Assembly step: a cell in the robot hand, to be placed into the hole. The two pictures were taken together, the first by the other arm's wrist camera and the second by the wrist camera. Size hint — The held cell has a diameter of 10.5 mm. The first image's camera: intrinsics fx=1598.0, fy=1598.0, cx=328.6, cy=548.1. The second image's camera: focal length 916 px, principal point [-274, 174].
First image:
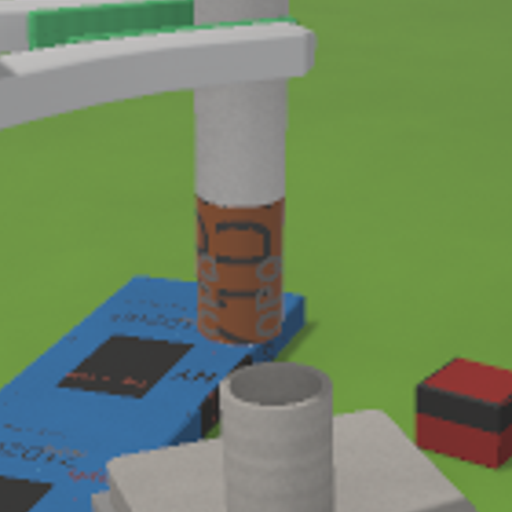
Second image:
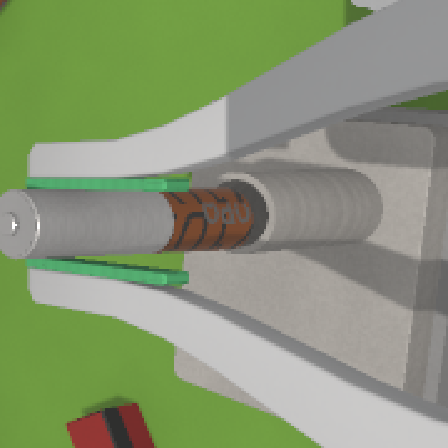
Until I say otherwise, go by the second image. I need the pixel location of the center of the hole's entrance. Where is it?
[236, 213]
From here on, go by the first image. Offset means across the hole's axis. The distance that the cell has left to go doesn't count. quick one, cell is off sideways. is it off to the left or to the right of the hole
to the left
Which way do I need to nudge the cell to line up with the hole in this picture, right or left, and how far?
Right, 4 mm
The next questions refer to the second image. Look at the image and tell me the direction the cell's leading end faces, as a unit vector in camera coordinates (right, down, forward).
[0.93, 0.00, 0.38]
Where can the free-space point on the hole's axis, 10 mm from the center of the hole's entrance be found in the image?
[196, 216]
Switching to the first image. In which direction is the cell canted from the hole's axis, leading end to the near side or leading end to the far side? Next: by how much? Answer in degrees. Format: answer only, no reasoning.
0°
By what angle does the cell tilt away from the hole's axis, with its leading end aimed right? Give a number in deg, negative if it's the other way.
-3
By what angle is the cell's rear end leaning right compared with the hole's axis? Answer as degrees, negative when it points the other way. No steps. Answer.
3
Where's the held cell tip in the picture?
[239, 329]
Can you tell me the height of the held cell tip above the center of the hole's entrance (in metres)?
0.008 m
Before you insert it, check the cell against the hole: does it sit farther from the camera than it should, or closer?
Closer
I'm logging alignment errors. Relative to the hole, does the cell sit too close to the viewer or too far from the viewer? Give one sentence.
It sits too close to the viewer.
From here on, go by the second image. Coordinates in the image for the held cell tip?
[226, 218]
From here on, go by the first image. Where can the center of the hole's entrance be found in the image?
[275, 385]
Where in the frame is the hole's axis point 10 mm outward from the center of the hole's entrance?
[272, 311]
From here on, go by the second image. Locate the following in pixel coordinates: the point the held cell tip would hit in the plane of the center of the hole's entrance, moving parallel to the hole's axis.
[260, 216]
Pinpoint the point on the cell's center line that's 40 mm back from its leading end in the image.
[34, 223]
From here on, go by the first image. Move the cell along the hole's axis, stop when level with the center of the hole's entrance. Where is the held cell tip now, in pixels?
[242, 392]
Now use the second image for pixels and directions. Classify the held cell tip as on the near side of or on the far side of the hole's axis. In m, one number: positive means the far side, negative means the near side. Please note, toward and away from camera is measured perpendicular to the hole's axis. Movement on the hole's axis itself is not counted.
-0.004
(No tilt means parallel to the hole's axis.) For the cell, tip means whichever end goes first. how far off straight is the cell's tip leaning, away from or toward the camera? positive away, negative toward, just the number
-2°
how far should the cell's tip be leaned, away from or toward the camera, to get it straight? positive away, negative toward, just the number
+2°
